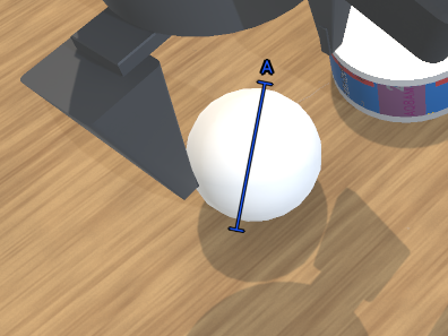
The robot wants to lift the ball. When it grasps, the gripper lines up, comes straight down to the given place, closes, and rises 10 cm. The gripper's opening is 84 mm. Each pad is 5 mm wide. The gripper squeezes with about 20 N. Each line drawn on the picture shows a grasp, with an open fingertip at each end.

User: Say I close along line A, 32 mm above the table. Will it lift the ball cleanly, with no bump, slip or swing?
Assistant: Yes.
